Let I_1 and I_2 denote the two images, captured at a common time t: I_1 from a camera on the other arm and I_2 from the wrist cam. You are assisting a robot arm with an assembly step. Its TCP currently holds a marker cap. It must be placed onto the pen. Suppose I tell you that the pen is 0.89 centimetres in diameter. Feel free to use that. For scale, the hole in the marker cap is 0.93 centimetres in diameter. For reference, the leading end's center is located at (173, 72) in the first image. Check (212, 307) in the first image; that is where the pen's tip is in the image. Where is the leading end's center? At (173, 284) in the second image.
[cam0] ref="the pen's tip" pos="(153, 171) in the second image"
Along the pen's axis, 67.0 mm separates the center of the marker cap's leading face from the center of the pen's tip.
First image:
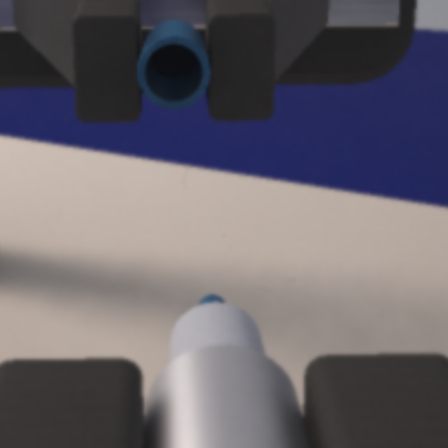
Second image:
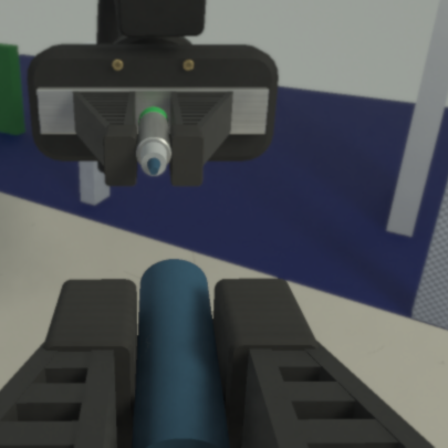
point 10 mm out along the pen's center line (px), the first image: (207, 259)
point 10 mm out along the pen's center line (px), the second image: (154, 183)
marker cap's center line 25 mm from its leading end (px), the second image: (179, 418)
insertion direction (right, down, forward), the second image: [-0.01, -0.36, 0.93]
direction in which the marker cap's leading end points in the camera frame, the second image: [0.01, -0.47, 0.88]
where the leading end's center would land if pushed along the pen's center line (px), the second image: (164, 156)
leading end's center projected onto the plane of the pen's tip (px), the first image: (179, 261)
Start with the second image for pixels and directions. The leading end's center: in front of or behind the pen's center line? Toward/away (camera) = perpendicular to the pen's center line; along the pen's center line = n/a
in front
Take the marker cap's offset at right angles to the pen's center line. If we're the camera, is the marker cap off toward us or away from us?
toward us
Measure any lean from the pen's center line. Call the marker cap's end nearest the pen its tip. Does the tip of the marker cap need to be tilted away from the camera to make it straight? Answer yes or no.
yes
